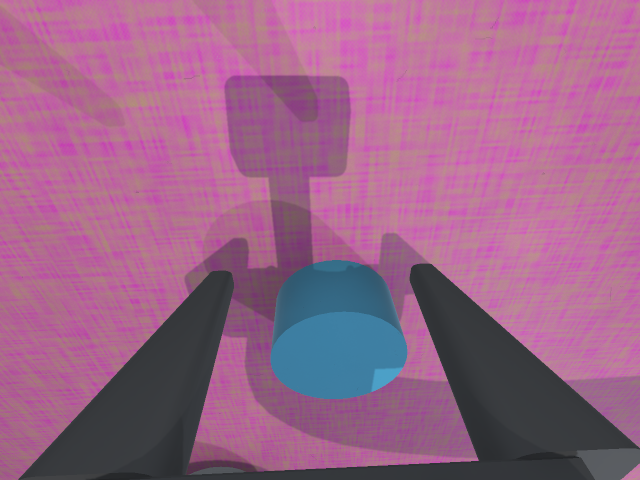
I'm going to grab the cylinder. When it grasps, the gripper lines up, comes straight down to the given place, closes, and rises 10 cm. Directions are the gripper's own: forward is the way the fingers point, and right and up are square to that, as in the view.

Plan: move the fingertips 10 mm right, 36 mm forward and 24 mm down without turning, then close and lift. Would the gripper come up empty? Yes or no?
Yes

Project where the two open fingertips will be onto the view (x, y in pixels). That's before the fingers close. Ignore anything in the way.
[275, 268] and [403, 264]

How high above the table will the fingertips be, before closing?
8 mm

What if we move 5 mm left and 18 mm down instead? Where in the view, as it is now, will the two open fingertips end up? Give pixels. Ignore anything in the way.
[227, 316] and [391, 310]
